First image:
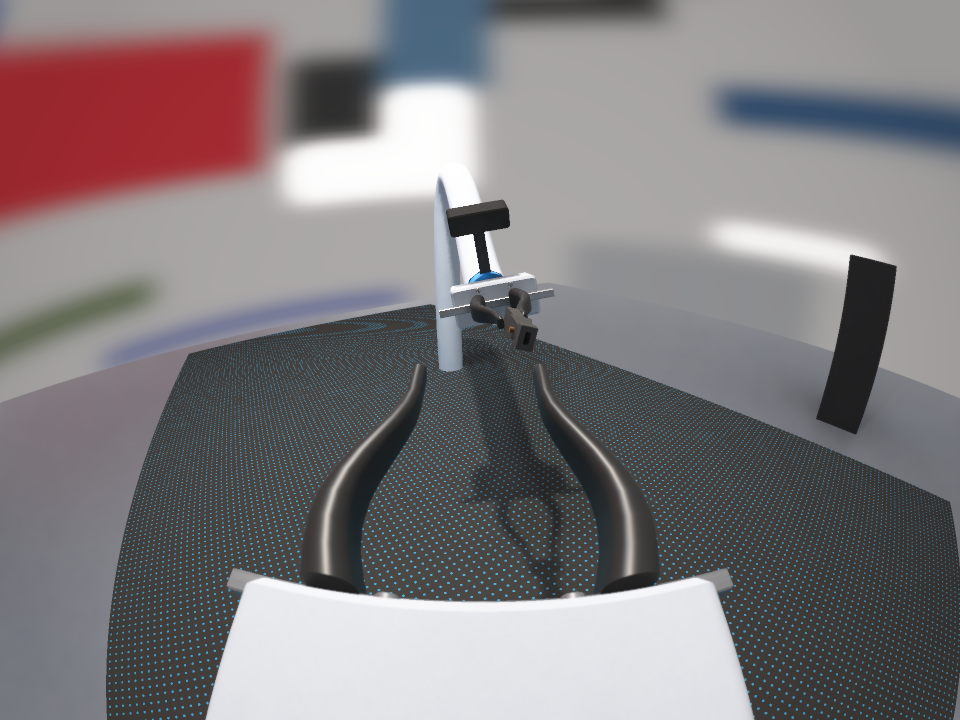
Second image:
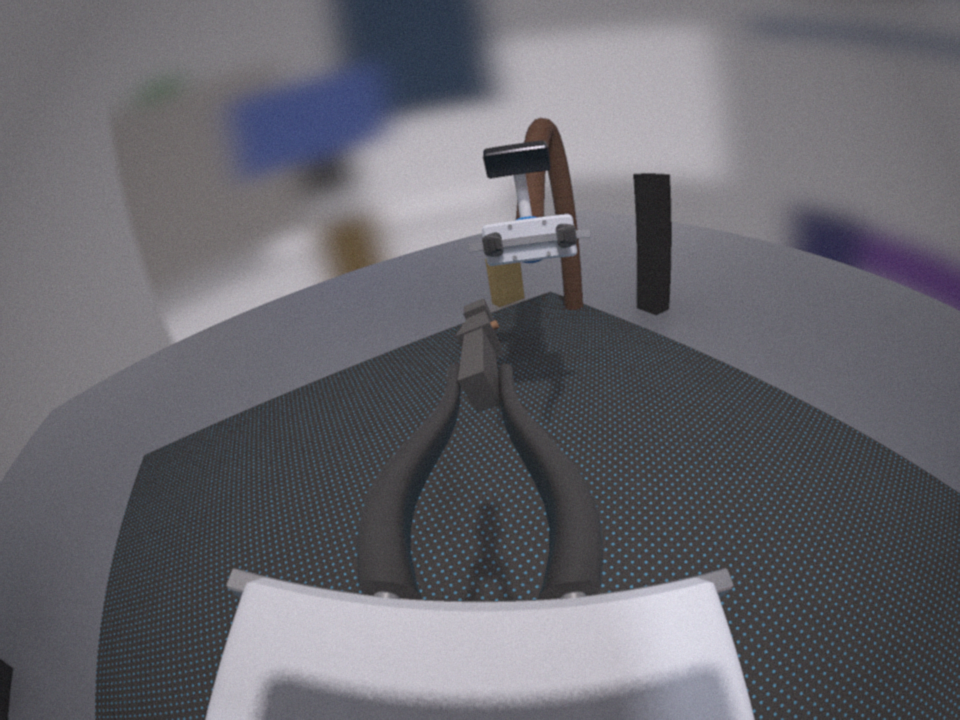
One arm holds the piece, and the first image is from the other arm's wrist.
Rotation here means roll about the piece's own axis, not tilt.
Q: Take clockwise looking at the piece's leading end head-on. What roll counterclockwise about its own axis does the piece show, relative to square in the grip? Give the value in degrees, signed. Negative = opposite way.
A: -23.7
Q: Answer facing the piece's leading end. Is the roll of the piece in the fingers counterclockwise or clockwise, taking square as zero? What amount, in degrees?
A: Clockwise, 23.7°
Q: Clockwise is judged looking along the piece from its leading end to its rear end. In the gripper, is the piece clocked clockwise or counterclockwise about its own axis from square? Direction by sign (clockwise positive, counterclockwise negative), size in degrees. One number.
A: 23.7
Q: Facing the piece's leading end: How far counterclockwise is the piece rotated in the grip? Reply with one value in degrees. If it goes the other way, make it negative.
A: -23.7
